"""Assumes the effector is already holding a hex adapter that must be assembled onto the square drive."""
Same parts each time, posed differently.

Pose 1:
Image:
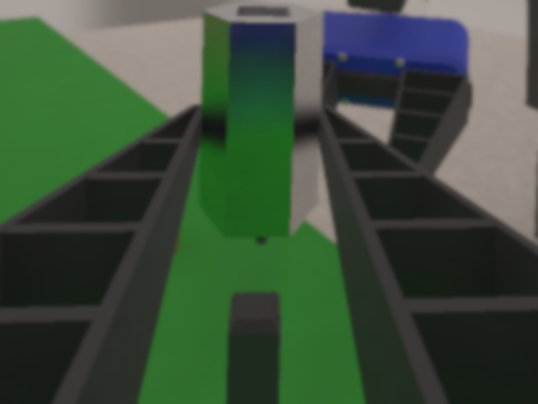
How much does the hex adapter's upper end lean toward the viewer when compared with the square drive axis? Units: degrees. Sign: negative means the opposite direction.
0.0

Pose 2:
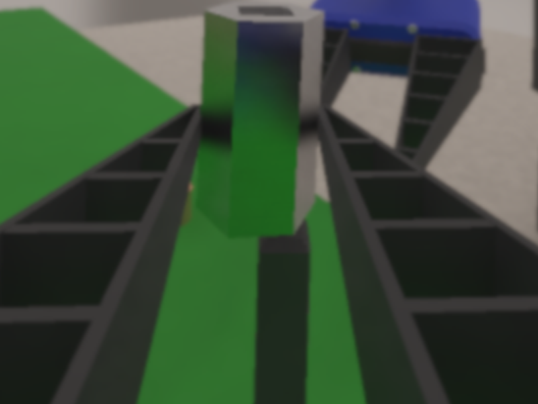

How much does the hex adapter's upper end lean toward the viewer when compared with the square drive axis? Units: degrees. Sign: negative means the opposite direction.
-0.6

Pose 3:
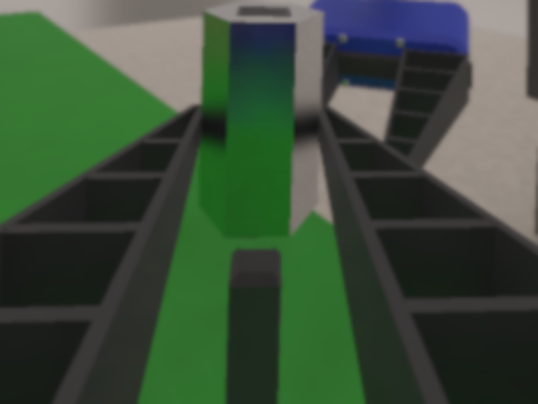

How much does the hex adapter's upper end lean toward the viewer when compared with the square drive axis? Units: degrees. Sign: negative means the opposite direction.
0.0

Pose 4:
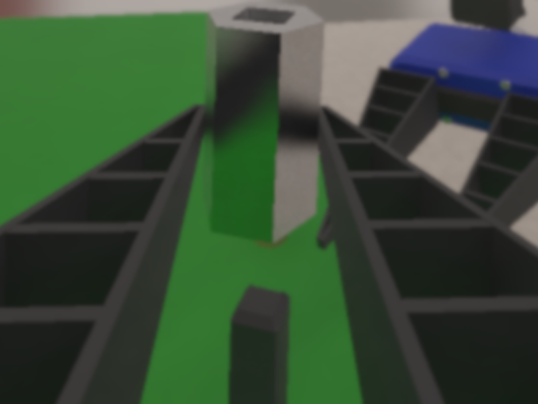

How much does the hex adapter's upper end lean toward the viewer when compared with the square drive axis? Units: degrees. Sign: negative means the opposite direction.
3.6

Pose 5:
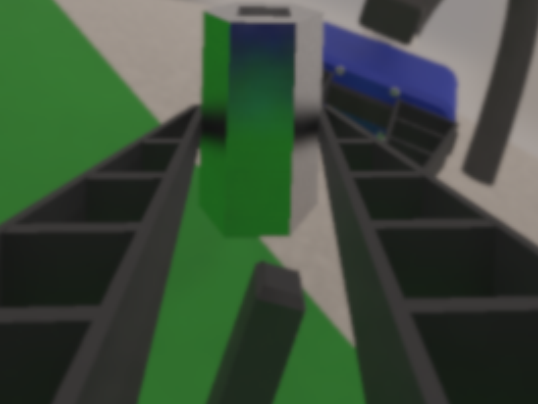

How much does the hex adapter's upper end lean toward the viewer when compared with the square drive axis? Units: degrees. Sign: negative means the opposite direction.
5.0

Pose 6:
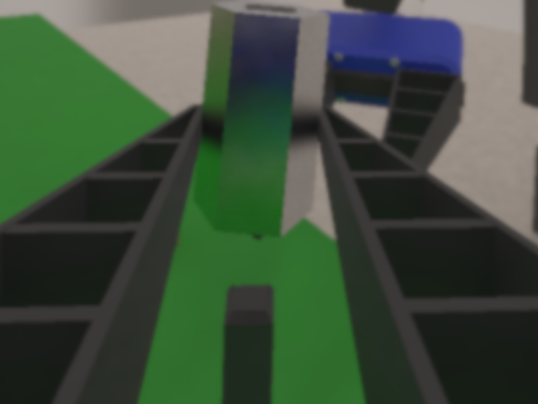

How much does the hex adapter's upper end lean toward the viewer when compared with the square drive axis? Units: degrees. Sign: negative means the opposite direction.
-4.0

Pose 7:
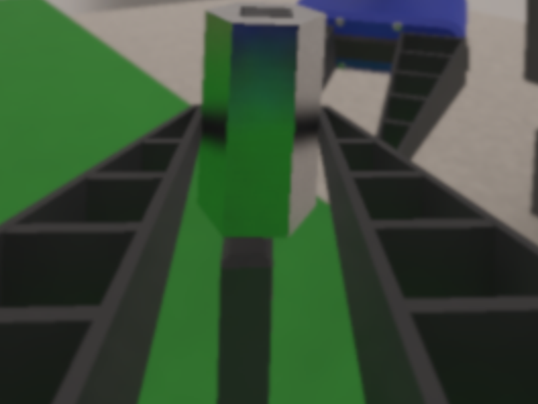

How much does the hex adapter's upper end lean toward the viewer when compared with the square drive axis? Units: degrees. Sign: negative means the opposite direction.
-1.1

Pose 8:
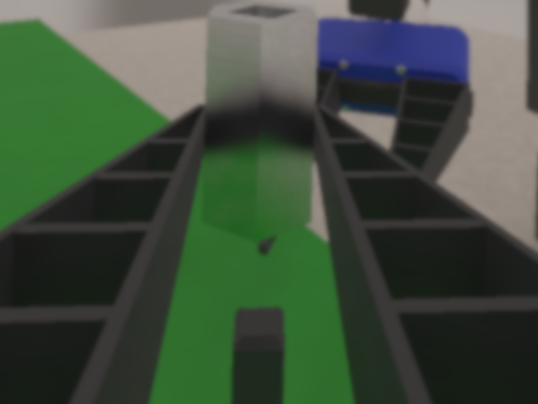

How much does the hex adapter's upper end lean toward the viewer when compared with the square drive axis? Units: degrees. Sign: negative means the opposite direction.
0.0
